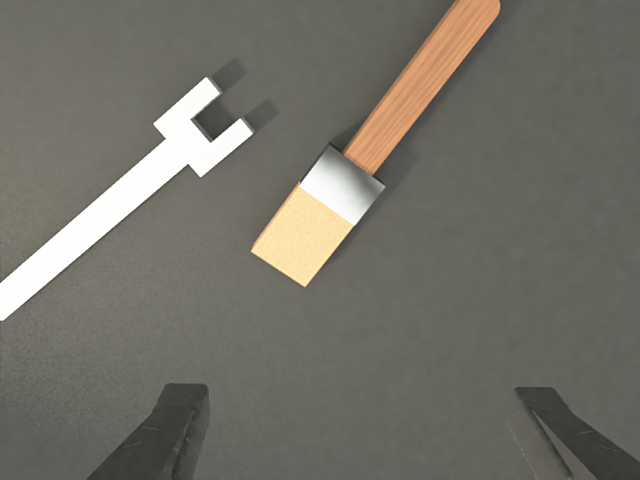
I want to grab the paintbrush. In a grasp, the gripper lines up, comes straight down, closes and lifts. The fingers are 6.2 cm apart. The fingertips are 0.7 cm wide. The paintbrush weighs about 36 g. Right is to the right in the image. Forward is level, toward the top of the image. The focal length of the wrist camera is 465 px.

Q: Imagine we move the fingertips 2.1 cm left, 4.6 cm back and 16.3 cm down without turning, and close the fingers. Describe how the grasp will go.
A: It slips out as the fingers close.

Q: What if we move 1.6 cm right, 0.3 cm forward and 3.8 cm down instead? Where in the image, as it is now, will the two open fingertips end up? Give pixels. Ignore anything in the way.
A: (295, 302) and (513, 305)

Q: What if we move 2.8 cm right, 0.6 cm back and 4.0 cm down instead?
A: (336, 329) and (547, 332)

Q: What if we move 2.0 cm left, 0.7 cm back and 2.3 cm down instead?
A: (155, 364) and (395, 367)
